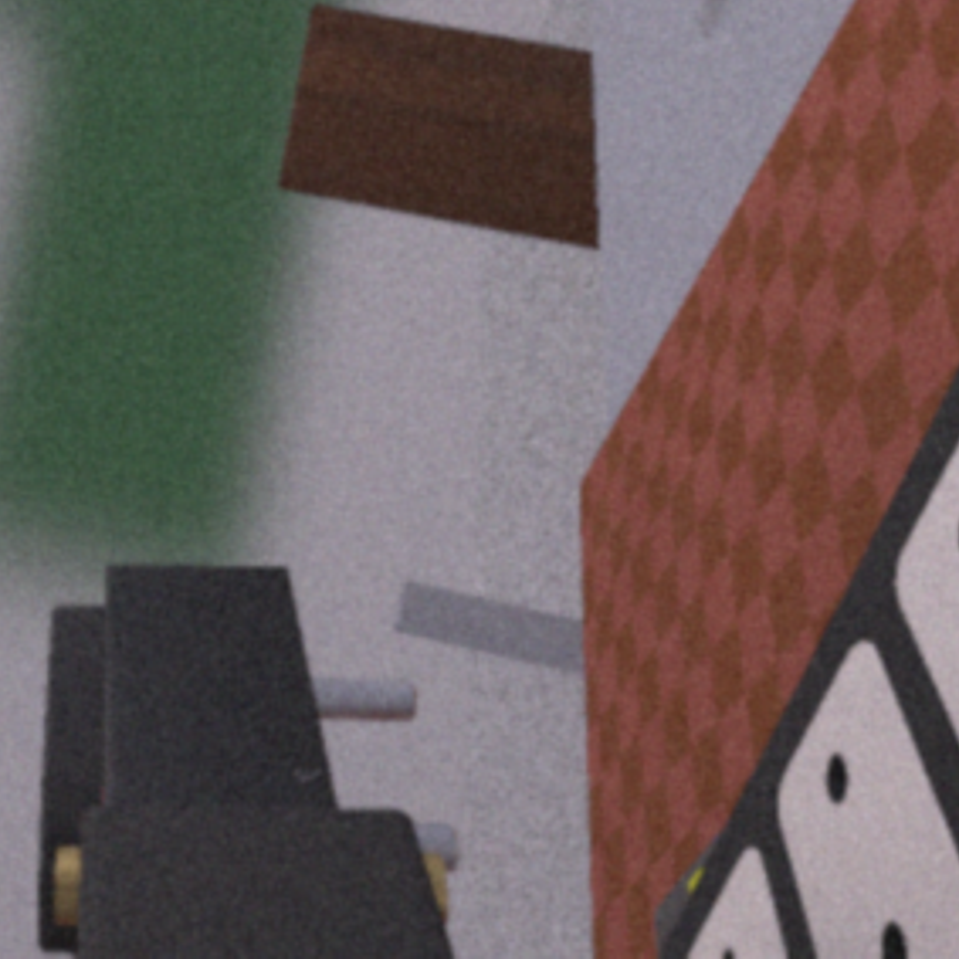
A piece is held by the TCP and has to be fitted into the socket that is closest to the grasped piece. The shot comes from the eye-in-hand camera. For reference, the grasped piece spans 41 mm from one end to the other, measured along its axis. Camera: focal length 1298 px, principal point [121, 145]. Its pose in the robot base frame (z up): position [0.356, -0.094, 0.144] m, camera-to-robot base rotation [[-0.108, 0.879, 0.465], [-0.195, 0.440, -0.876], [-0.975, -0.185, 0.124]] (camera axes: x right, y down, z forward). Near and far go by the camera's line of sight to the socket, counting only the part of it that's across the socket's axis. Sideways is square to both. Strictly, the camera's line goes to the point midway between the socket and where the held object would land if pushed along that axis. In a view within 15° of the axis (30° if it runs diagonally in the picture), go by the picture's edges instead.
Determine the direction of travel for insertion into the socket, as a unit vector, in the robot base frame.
[0.00, 0.00, -1.00]
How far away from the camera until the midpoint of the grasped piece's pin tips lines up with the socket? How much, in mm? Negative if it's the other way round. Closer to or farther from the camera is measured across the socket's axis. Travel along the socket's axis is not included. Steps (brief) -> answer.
Tip at [433, 769], socket at [863, 860]
Gap along the axis ≈ 43.1 mm
Pushed straight in, it lands at [857, 872]
Its miss has a component of 6.4 px away from the camera
Scale that way ≈ 4.86 px/mm
Offset = 6.4 / 4.86 = 1.3 mm
Answer: -1.3
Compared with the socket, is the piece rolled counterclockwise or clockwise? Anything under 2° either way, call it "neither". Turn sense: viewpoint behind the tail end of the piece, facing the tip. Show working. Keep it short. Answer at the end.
Across its tip, its midline runs from [409, 686] to [460, 866]
Matched to the socket, that would run from [410, 679] to [459, 874]
So it's rolled about 5° counterclockwise
Answer: Counterclockwise
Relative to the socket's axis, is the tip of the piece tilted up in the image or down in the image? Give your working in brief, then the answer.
Tip at [433, 769]
30 mm back along its center line: [151, 765]
If it were straight, that would be at [157, 702]
The difference has a component of 62.9 px down in the image
At about 10.16 px/mm, that's 62.9 / 10.16 = 6.2 mm
Its tail end leans asin(6.2 / 30) = 12° that way, so its tip points up in the image
Answer: Up
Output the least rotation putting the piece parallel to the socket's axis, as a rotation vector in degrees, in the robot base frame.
[12, -5, 0]
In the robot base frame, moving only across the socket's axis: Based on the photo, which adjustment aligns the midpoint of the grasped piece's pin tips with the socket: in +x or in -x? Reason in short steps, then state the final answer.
Move down in the image ≈ -1.3 mm, along [0.64, 0.77, 0.00]
Move away from the camera ≈ -1.3 mm, along [0.77, -0.64, 0.00]
x: -1.3 × 0.64 + -1.3 × 0.77 = -1.8 mm
Answer: -x
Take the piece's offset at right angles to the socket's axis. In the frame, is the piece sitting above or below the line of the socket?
Below
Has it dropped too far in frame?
Yes
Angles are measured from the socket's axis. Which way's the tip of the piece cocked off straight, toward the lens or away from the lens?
Away
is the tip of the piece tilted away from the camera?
yes
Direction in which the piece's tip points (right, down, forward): [1.00, 0.02, 0.02]
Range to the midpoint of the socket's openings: 16.8 cm
